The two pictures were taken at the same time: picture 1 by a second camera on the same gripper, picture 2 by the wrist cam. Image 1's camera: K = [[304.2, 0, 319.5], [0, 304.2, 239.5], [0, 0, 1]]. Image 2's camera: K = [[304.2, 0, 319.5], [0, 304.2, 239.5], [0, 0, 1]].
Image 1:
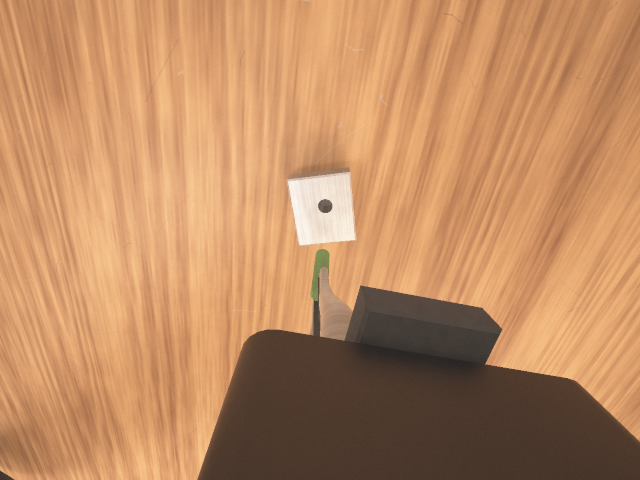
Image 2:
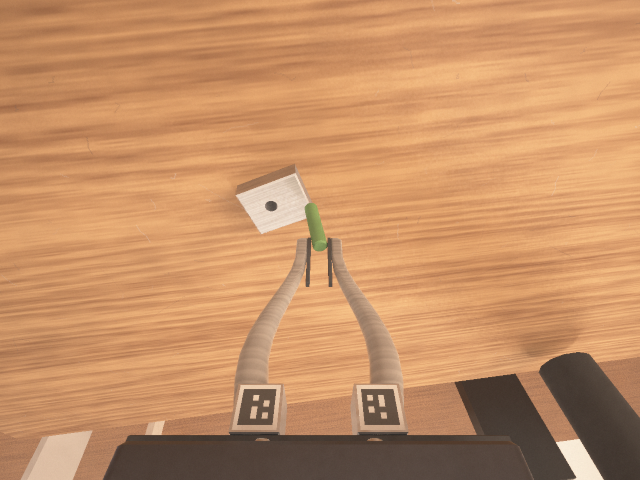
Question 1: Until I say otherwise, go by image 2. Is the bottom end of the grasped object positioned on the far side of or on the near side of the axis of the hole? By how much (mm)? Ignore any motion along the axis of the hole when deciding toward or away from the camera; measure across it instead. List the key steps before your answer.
Image 2: tip at (310, 207), hole at (271, 206)
Image 1: tip at (322, 254), hole at (325, 206)
Let g be the gap along the axis, d the offset away from image 2's camera, and s the offset to the right in image 2
s ≈ 29.4 mm
In image 2 it looks -0.5 mm out along the axis: 0.57 g + 0.82 d - 0.09 s = -0.5
In image 1 it looks 1.8 mm across the axis (right is positive): -0.99 d - 0.13 s = 1.8
Solving: g = 11.9 mm, d = -5.7 mm
Answer: 5.7 mm to the near side

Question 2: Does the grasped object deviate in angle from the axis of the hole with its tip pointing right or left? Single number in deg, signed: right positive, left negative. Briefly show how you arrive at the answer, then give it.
Tip at (310, 207)
30 mm back along its center line: (317, 233)
If it were straight, that would be at (314, 233)
The difference has a component of 2.8 px right
At about 1.51 px/mm, that's 2.8 / 1.51 = 1.9 mm
Its tail end leans asin(1.9 / 30) = 4° that way, so its tip points left
Answer: -4

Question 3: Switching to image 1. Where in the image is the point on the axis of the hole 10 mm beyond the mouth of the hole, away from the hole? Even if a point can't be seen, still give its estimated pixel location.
(324, 211)

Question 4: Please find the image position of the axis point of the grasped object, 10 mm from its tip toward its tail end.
(322, 262)

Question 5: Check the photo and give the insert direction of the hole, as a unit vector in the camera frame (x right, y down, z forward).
[0.05, -0.42, 0.91]

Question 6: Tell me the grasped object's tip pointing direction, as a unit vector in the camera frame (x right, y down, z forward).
[0.05, -0.48, 0.88]

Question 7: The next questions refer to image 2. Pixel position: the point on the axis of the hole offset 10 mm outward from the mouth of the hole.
(271, 213)

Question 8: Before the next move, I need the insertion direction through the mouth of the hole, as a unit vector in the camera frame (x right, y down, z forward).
[-0.10, -0.66, 0.75]

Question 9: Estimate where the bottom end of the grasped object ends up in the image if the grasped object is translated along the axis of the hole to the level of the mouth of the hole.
(309, 198)

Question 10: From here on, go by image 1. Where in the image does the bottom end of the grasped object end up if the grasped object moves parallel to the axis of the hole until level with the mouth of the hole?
(323, 246)
